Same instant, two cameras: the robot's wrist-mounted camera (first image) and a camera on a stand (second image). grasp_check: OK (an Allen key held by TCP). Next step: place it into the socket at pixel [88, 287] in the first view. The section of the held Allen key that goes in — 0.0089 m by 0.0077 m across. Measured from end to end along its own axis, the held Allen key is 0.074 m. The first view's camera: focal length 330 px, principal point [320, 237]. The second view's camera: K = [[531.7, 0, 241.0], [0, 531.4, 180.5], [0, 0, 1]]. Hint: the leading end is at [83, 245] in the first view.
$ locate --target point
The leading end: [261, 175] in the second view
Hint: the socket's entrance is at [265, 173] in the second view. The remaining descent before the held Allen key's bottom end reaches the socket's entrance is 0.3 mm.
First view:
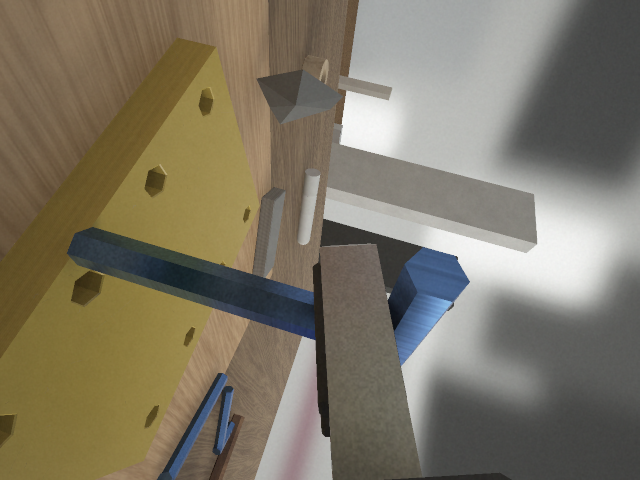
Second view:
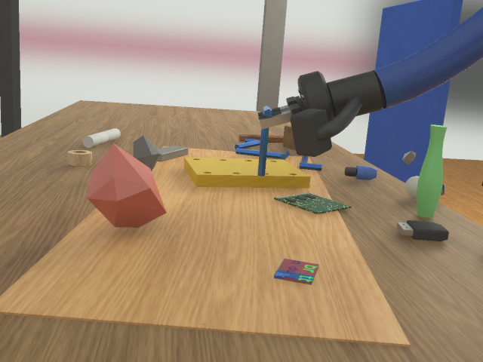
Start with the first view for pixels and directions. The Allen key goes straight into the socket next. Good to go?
Not yet. Twist the Allen key 13° counterclockwise, as seen from its tail end. Move the Allen key 0.85 cm down in the image and 0.83 cm away from the camera. Then push it straight in.
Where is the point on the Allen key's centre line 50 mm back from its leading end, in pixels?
[297, 310]
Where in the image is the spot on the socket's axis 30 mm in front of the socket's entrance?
[204, 326]
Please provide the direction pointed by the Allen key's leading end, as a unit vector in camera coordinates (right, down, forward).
[-0.96, -0.26, 0.13]
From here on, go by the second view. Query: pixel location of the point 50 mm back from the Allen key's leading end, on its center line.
[265, 129]
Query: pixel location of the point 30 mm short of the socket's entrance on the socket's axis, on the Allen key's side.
[267, 146]
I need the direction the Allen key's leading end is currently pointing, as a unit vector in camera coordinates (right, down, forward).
[-0.08, 0.97, 0.25]
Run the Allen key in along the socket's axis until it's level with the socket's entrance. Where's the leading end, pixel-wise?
[261, 175]
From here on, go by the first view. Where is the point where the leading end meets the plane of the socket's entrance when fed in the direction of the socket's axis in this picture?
[82, 244]
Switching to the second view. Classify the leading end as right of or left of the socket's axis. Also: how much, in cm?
left, 0.42 cm
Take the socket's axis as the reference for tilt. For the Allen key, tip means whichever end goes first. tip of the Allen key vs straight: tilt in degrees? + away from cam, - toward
+2°
